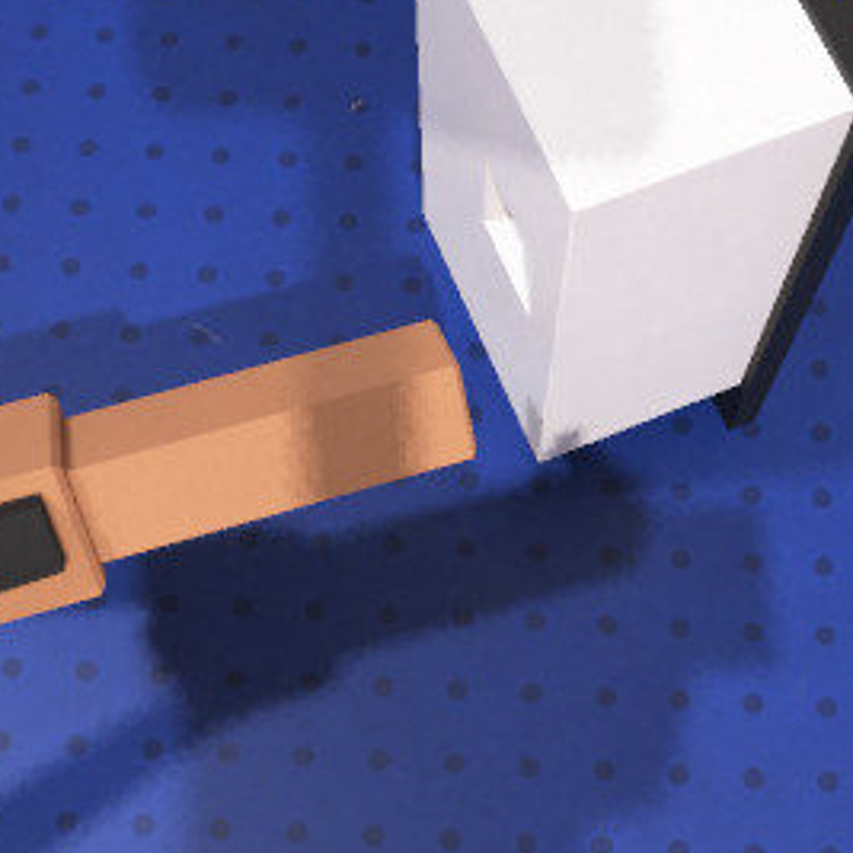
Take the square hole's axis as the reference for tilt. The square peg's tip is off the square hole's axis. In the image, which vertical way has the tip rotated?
Down
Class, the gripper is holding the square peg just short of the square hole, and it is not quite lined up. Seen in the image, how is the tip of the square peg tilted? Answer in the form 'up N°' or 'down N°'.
down 5.3°
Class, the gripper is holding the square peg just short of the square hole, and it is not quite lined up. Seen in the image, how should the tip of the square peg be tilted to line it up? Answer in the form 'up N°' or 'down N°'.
up 5.3°
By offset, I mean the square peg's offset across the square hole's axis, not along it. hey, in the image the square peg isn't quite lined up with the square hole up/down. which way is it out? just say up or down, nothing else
down
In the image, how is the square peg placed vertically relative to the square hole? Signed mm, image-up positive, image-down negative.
-16.8 mm
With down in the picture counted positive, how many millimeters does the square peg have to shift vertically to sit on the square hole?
-16.8 mm
